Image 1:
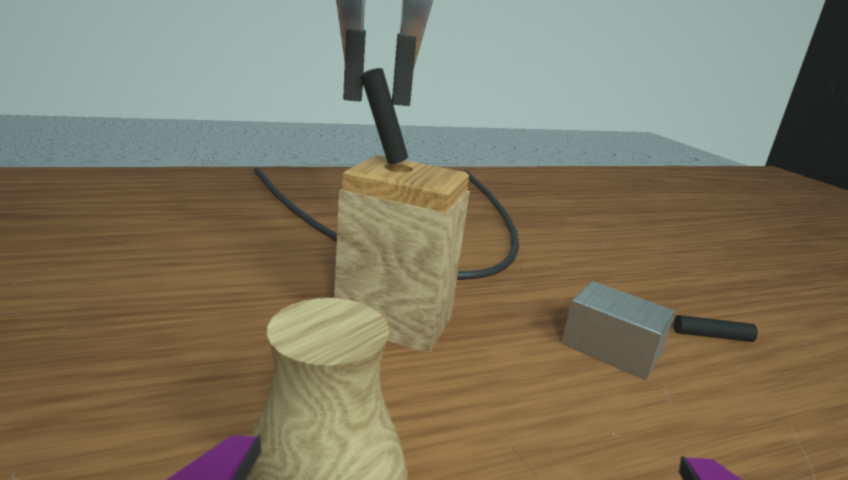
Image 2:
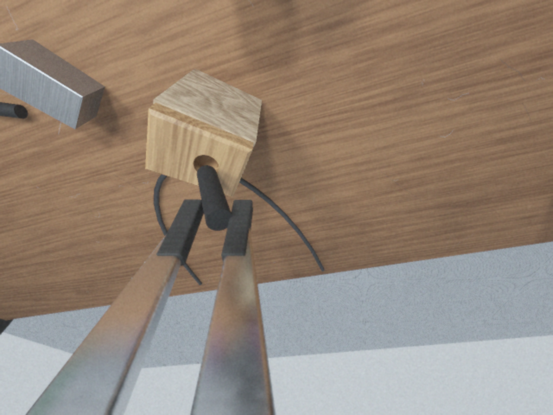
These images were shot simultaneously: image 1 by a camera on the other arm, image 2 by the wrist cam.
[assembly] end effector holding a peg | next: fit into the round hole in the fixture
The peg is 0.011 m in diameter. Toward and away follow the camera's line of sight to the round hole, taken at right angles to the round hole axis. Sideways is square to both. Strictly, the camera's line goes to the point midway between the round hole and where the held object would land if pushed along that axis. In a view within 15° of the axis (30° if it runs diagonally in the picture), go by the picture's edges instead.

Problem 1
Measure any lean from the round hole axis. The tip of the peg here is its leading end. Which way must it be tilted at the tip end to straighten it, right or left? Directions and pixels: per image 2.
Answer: right
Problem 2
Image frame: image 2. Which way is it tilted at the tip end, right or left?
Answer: left
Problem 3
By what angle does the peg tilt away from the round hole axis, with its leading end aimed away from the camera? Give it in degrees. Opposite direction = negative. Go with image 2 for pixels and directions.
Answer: 16
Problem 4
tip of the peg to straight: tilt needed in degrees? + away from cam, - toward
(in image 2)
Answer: -16°
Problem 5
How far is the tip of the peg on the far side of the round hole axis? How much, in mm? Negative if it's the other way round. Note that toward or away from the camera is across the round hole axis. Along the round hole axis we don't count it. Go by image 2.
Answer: 2.3
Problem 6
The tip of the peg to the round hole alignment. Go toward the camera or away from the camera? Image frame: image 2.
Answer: toward
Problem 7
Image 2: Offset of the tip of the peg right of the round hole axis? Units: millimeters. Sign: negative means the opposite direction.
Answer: 2.0
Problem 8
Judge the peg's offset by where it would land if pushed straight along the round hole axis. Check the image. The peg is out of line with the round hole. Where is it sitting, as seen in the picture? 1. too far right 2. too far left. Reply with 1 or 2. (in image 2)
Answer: 1
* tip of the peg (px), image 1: x=397, y=159
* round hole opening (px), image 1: x=398, y=168
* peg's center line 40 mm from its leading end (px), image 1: x=374, y=81
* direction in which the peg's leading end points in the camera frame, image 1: [0.25, 0.82, 0.51]
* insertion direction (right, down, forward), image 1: [-0.10, 0.91, 0.40]
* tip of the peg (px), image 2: x=206, y=174
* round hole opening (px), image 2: x=206, y=166
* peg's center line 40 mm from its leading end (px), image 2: x=217, y=214
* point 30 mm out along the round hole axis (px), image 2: x=191, y=200
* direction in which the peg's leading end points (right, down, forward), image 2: [-0.36, -0.54, 0.76]
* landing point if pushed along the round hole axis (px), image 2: x=208, y=170
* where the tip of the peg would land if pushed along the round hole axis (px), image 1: x=397, y=166
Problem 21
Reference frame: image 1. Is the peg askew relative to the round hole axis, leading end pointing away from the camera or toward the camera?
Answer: away
